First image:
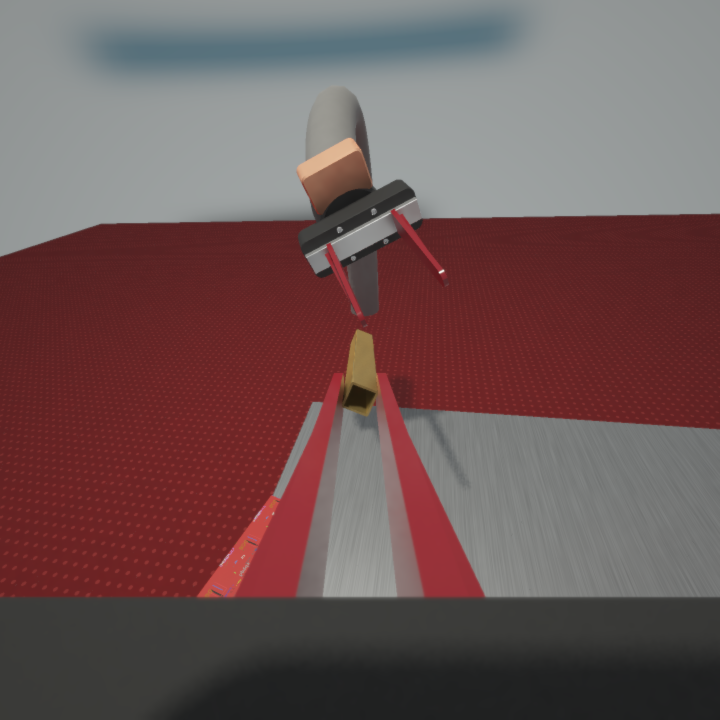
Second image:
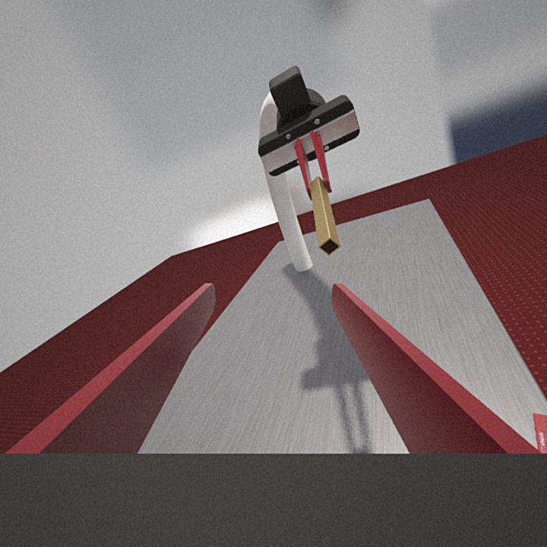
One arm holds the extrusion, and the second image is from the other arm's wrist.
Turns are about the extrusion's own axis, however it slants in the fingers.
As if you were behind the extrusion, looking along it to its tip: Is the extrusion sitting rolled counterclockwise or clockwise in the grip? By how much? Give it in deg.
Clockwise, 22°

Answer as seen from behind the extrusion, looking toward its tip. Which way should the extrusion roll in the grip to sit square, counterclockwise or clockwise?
Counterclockwise

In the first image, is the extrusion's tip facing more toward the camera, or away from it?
Away
